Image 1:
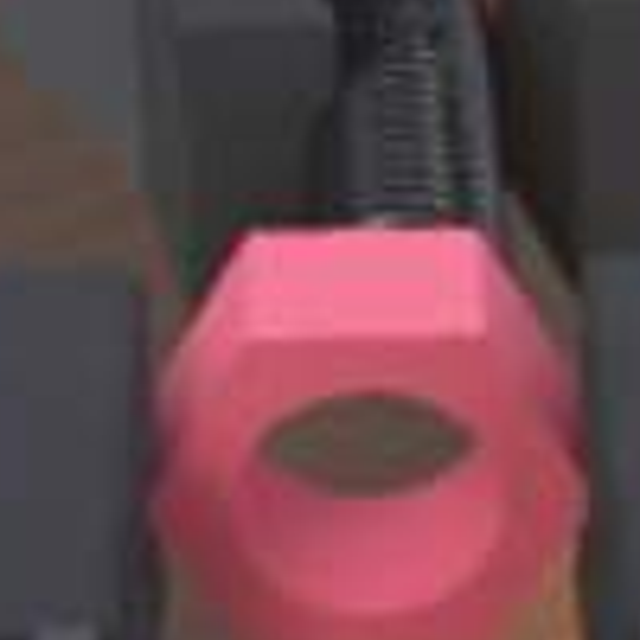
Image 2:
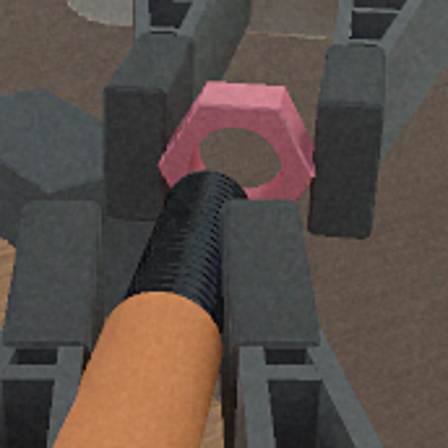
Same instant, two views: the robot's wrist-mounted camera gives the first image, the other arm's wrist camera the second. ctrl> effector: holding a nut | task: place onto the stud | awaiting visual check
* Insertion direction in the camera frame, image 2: [-0.18, 0.46, -0.87]
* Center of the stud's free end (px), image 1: (407, 311)
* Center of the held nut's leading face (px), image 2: (235, 171)
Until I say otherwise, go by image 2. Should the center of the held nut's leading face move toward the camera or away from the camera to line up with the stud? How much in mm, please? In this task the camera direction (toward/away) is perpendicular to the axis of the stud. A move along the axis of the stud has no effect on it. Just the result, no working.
Away, 1.7 mm
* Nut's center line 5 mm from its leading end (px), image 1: (367, 457)
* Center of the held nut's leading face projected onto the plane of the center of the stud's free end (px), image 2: (226, 199)
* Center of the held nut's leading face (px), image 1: (366, 392)
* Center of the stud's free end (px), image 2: (208, 209)
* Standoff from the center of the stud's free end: 8.7 mm
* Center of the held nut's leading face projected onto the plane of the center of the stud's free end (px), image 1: (363, 287)
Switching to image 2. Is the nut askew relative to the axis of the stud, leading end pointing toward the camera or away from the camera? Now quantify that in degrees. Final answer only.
0.0 deg
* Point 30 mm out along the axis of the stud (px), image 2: (237, 122)
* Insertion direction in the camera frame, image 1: [-0.01, -0.58, 0.82]
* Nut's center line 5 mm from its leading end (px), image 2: (239, 157)
